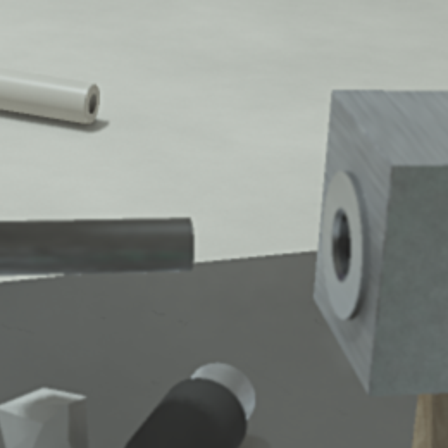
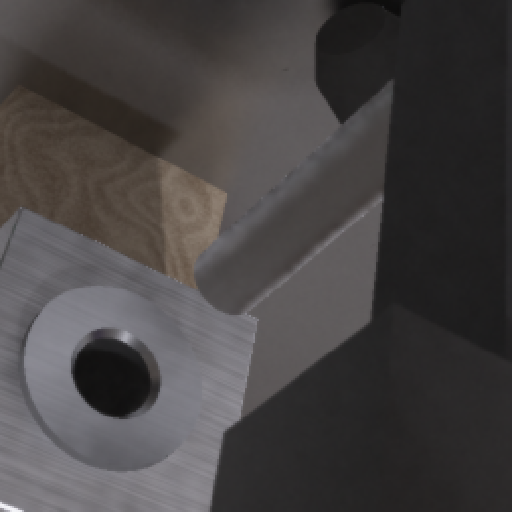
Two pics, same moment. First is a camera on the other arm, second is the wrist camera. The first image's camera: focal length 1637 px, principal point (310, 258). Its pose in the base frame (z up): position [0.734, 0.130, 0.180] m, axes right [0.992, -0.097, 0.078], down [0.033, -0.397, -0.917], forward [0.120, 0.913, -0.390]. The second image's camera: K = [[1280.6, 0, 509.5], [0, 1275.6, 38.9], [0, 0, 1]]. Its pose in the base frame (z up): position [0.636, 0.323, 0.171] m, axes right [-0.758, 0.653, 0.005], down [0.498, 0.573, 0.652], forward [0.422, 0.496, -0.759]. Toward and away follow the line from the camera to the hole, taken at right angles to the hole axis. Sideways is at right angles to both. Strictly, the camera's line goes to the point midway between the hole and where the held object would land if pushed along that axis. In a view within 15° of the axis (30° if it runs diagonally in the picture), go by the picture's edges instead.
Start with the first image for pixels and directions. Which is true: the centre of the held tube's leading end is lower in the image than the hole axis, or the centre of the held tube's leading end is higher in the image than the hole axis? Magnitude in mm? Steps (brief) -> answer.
Leading end at (189, 244), hole at (341, 245)
Gap along the axis ≈ 28.0 mm
Pushed straight in, it lands at (341, 241)
Its miss has a component of 4.1 px toward the top of the picture
Scale that way ≈ 5.48 px/mm
Offset = 4.1 / 5.48 = 0.7 mm
=> Higher, 0.7 mm
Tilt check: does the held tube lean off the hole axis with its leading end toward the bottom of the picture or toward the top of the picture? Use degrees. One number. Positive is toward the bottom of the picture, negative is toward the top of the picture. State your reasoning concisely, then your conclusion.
Leading end at (189, 244)
30 mm back along its center line: (19, 248)
If it were straight, that would be at (19, 248)
The difference has a component of 0.2 px toward the bottom of the picture
At about 5.76 px/mm, that's 0.2 / 5.76 = 0.0 mm
Its back end leans asin(0.0 / 30) = 0° that way
=> 0
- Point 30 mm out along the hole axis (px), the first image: (178, 248)
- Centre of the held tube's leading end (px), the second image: (226, 281)
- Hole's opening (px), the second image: (117, 372)
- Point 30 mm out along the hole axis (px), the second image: (236, 268)
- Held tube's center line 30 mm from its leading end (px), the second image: (367, 157)
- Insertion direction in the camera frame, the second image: [-0.66, 0.57, 0.49]
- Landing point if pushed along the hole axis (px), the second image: (115, 377)
